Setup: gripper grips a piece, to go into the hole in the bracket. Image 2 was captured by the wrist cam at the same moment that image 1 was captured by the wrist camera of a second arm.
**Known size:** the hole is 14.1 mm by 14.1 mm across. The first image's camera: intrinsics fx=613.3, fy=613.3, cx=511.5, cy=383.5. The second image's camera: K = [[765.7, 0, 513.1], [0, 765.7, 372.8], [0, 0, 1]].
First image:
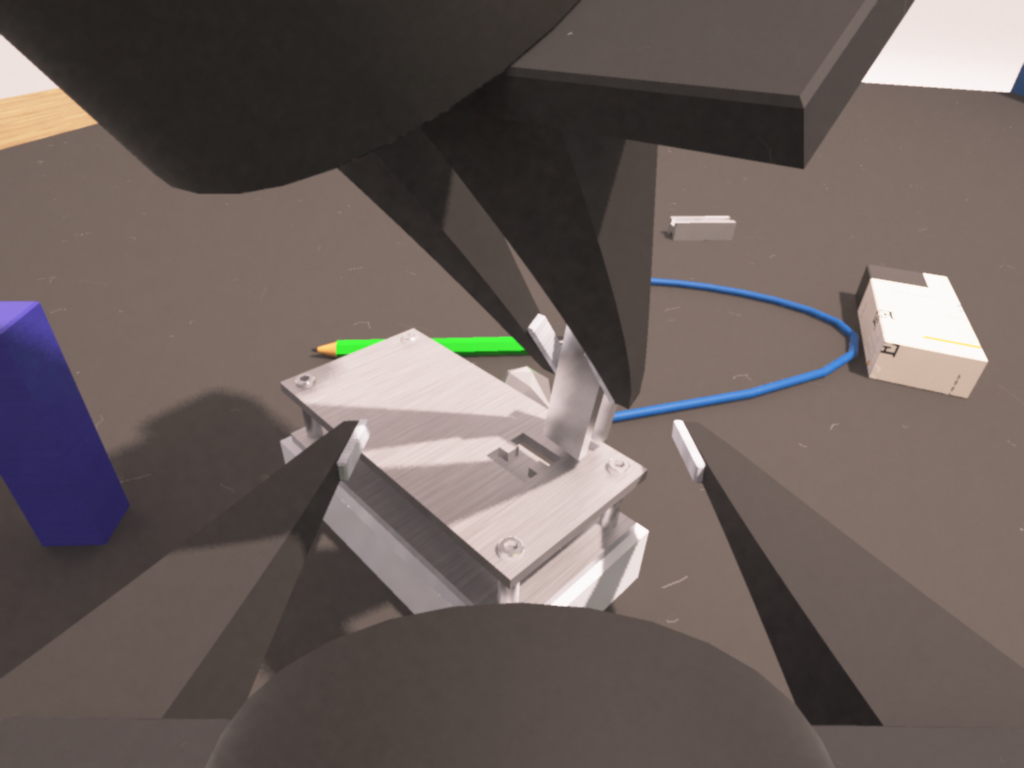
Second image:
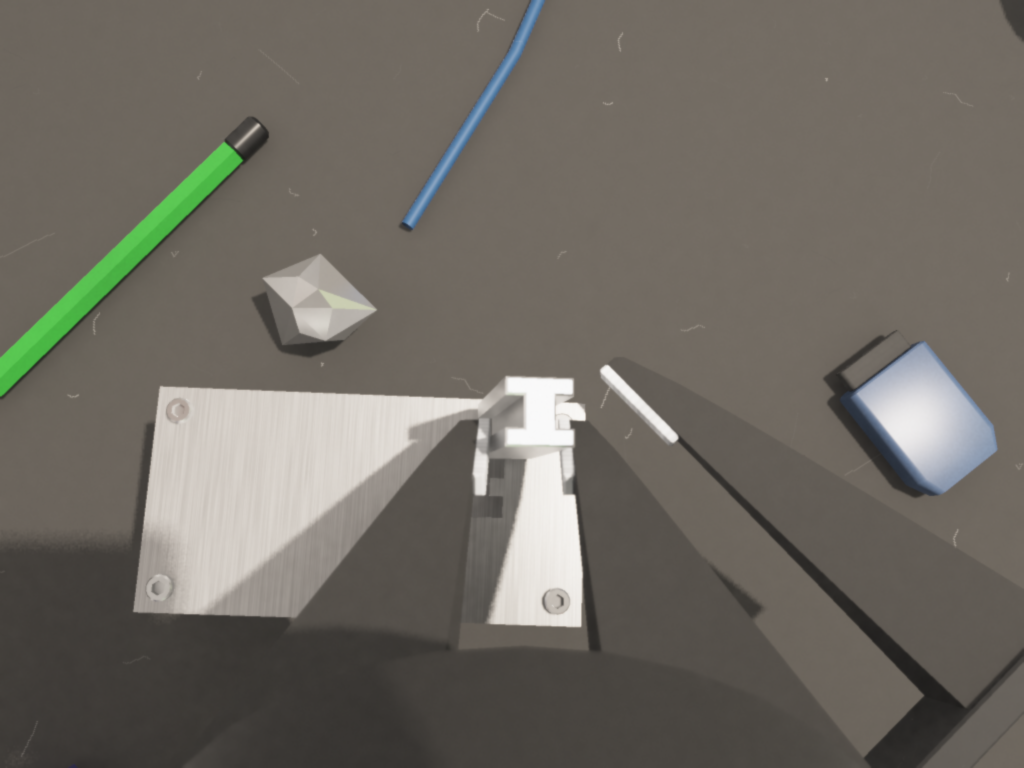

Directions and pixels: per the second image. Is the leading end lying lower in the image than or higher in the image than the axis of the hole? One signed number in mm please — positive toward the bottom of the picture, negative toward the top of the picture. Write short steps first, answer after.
Leading end at (504, 431), hole at (473, 486)
Gap along the axis ≈ 3.5 mm
Pushed straight in, it lands at (504, 433)
Its miss has a component of 53.2 px toward the top of the picture
Scale that way ≈ 4.31 px/mm
Offset = 53.2 / 4.31 = 12.3 mm
Final answer: -12.3

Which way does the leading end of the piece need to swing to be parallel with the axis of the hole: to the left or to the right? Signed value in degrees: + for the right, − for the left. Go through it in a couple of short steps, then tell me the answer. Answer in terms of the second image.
Leading end at (504, 431)
30 mm back along its center line: (527, 418)
If it were straight, that would be at (507, 416)
The difference has a component of 20.1 px to the right
At about 5.21 px/mm, that's 20.1 / 5.21 = 3.9 mm
Its rear end leans asin(3.9 / 30) = 7° that way, so its leading end points to the left
Final answer: 7

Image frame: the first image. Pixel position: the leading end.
(574, 437)

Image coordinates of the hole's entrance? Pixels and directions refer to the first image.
(523, 456)

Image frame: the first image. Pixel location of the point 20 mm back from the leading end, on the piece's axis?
(589, 381)

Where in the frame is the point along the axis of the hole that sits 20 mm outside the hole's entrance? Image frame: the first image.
(527, 395)

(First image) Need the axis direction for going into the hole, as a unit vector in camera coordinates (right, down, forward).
[-0.04, 0.82, 0.57]

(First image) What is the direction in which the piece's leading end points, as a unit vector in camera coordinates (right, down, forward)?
[-0.12, 0.76, 0.64]

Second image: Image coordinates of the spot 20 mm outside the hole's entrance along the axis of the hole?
(471, 483)

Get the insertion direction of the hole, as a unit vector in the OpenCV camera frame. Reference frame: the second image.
[-0.03, 0.17, 0.98]

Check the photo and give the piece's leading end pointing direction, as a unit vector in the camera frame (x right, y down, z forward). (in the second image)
[-0.16, 0.16, 0.97]

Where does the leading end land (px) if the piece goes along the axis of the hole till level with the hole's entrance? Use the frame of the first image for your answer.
(573, 447)
